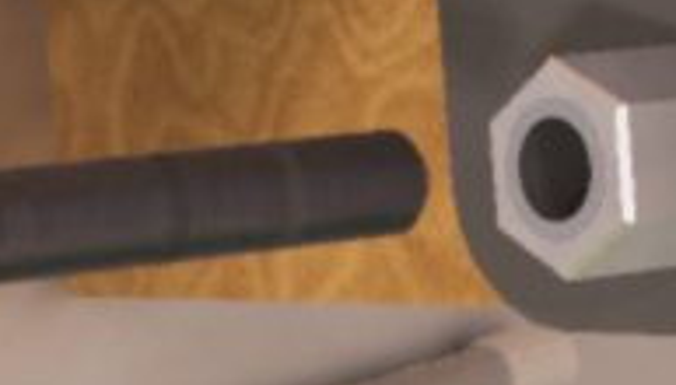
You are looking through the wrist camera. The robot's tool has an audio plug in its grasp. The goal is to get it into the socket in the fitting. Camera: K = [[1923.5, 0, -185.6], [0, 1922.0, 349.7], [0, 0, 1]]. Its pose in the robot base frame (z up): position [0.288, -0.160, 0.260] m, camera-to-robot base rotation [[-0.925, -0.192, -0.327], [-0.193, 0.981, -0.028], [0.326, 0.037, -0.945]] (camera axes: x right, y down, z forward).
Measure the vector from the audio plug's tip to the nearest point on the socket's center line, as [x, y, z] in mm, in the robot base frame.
[-0.1, 0.4, -1.5]

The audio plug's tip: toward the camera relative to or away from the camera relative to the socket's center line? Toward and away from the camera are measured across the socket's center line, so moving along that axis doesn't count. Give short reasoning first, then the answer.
Tip at [405, 180], socket at [554, 169]
Gap along the axis ≈ 12.0 mm
Pushed straight in, it lands at [570, 162]
Its miss has a component of 16.7 px toward the camera
Scale that way ≈ 11.25 px/mm
Offset = 16.7 / 11.25 = 1.5 mm
Answer: toward

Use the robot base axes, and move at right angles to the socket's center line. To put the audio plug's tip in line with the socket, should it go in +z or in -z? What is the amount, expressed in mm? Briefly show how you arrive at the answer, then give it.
Move down in the image ≈ 0.4 mm, along [-0.31, 0.95, 0.03]
Move away from the camera ≈ 1.5 mm, along [-0.01, 0.02, -1.00]
z: 0.4 × 0.03 + 1.5 × -1.0 = -1.5 mm
Answer: 1.5 mm -z

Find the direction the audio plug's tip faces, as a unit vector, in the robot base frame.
[-0.95, -0.31, 0.00]

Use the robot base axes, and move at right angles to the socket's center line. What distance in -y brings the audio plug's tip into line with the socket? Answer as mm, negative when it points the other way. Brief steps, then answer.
Move down in the image ≈ 0.4 mm, along [-0.31, 0.95, 0.03]
Move away from the camera ≈ 1.5 mm, along [-0.01, 0.02, -1.00]
y: 0.4 × 0.95 + 1.5 × 0.02 = 0.4 mm
Answer: -0.4

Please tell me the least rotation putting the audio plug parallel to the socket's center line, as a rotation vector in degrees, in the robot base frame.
[0, 0, 0]
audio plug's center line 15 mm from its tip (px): [184, 206]
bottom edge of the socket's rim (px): [559, 222]
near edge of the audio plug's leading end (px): [429, 178]
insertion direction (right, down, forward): [0.94, -0.12, 0.32]
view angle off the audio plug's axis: 54°
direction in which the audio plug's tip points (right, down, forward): [0.94, -0.12, 0.32]
